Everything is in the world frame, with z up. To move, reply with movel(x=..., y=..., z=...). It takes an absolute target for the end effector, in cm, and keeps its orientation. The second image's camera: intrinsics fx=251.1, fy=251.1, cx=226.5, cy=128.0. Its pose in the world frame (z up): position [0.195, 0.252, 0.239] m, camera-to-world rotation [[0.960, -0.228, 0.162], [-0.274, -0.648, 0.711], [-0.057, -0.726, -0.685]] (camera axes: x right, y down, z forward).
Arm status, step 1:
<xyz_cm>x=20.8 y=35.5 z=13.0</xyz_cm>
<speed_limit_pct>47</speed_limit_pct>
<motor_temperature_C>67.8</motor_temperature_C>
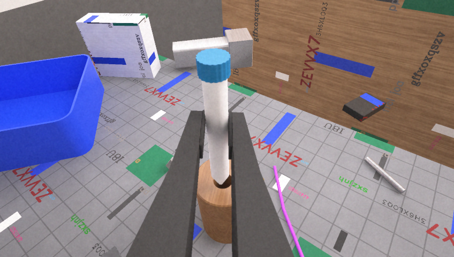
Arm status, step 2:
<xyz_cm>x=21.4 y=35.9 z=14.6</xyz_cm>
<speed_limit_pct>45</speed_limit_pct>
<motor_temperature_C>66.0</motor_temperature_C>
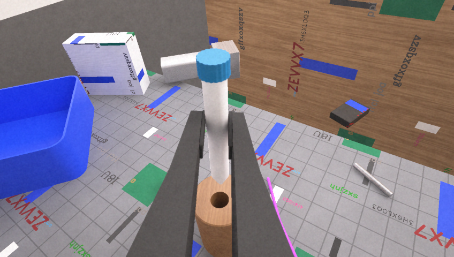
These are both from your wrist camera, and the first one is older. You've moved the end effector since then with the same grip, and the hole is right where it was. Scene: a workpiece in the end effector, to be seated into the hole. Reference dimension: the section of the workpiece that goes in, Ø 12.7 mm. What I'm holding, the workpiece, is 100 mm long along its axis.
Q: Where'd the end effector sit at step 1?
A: x=20.8 y=35.5 z=13.0
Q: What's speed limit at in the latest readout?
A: 45%
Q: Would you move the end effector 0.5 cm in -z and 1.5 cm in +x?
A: movel(x=22.9, y=35.9, z=14.1)
